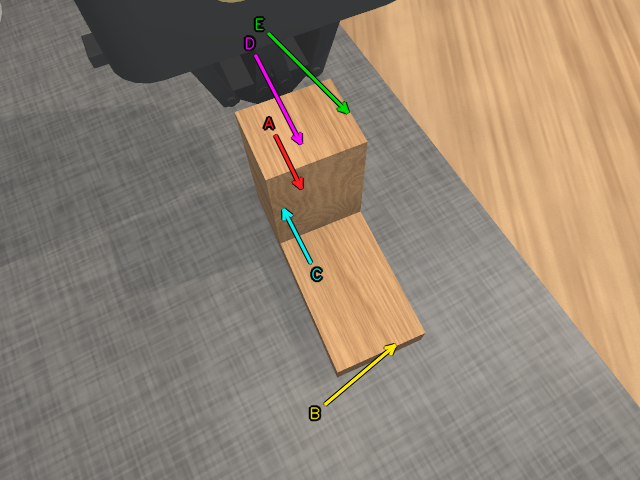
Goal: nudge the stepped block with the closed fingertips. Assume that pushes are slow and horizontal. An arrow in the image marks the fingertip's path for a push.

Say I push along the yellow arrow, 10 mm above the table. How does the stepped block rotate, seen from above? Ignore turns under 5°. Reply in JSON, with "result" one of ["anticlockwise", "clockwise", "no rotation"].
{"result": "anticlockwise"}
